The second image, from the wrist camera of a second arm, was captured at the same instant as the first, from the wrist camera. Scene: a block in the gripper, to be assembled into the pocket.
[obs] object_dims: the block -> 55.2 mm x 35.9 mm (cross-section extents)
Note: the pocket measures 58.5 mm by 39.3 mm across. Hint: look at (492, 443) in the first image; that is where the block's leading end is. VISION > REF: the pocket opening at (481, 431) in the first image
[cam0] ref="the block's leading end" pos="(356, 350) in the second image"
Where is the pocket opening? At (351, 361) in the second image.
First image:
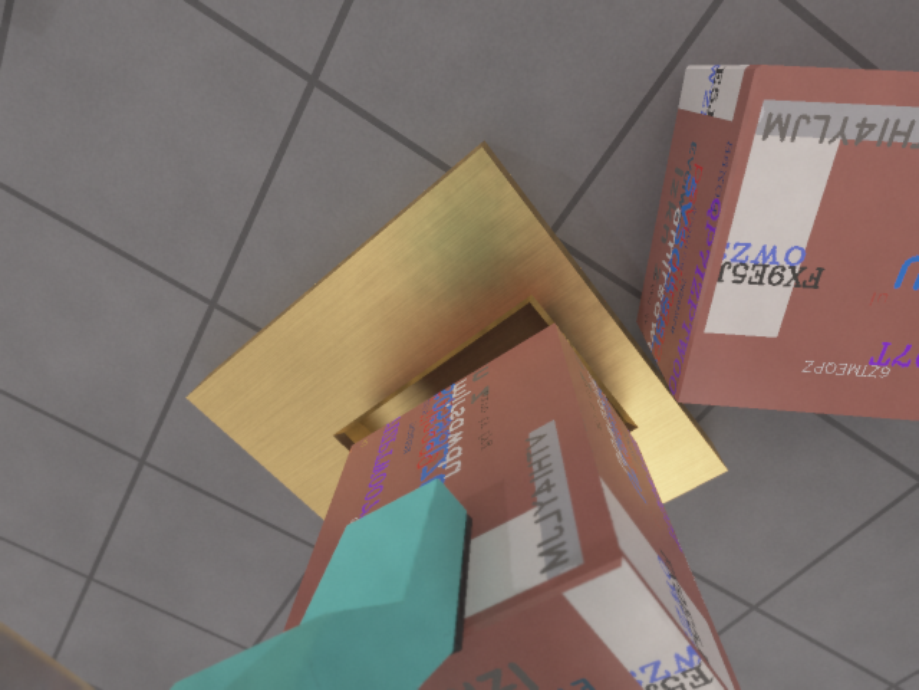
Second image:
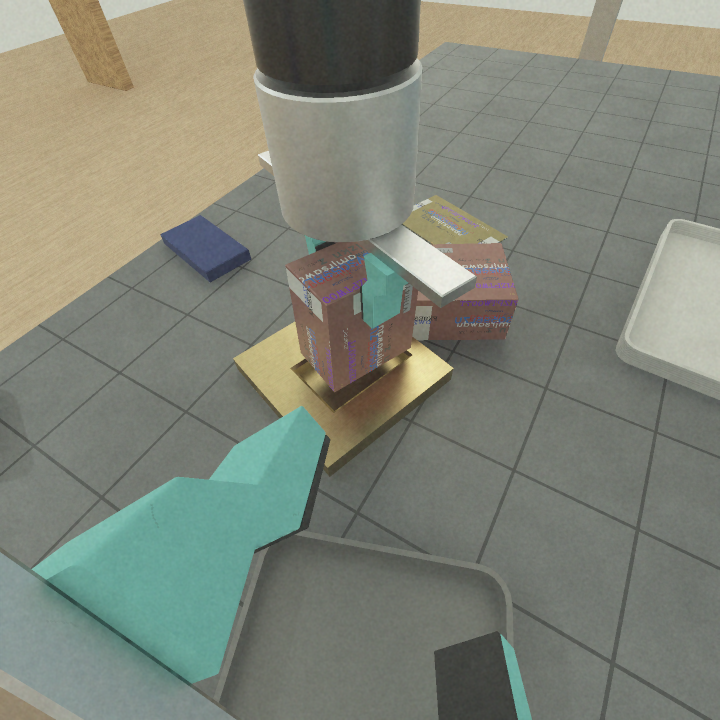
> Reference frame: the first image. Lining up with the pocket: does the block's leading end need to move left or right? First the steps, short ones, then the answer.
Leading end at (492, 443), pocket at (481, 431)
Gap along the axis ≈ 7.4 mm
Pushed straight in, it lands at (493, 425)
Its miss has a component of 11.8 px right
Scale that way ≈ 4.1 px/mm
Offset = 11.8 / 4.1 = 2.9 mm
Final answer: Left
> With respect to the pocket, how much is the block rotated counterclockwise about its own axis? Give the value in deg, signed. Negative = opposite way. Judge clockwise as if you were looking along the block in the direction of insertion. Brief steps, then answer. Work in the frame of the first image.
Across its leading end, its midline runs from (400, 494) to (595, 385)
Matched to the pocket, that would run from (405, 499) to (590, 379)
So it's rolled about 4° clockwise
Final answer: -4
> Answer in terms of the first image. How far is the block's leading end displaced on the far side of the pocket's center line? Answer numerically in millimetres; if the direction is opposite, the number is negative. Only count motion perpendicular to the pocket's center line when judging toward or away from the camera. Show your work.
The first image: leading end at (492, 443), pocket at (481, 431)
The second image: leading end at (356, 350), pocket at (351, 361)
Let g be the gap along the axis, d the offset away from the first image's camera, and s the offset to the right in the first image
s ≈ 2.9 mm
In the first image it looks 2.4 mm out along the axis: 0.57 g + 0.82 d - 0.01 s = 2.4
In the second image it looks 6.1 mm out along the axis: 0.63 g - 0.78 d - 0.08 s = 6.1
Solving: g = 7.4 mm, d = -2.2 mm
Final answer: -2.2
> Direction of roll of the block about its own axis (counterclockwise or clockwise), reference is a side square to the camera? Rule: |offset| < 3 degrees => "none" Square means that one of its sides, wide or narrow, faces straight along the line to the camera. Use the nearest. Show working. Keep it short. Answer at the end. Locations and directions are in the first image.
Across its leading end, its midline runs from (400, 494) to (595, 385)
Square to the camera, that would run from (377, 444) to (610, 441)
So it's rolled about 33° counterclockwise
Final answer: Counterclockwise
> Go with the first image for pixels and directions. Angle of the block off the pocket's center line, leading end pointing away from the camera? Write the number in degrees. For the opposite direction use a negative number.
1
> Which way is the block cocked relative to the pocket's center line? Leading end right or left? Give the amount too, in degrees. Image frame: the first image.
2 degrees left
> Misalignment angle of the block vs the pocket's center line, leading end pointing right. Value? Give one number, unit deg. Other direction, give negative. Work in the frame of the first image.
-2
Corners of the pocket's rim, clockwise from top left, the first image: (342, 436), (530, 304), (628, 426), (442, 532)
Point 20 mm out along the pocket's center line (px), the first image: (476, 485)
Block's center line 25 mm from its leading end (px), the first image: (494, 518)
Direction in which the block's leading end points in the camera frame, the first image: [0.04, -0.42, 0.91]
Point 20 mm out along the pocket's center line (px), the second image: (349, 339)
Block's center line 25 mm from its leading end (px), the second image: (355, 321)
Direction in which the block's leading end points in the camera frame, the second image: [0.00, 0.64, 0.77]
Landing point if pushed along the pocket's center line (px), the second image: (356, 358)
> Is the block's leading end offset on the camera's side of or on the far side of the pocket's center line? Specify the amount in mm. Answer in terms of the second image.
1.9 mm to the far side
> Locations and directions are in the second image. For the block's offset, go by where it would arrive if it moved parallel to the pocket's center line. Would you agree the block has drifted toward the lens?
No
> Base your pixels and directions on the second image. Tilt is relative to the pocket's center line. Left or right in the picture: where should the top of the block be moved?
Left
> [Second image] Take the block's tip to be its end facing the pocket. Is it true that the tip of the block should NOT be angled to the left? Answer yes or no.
yes
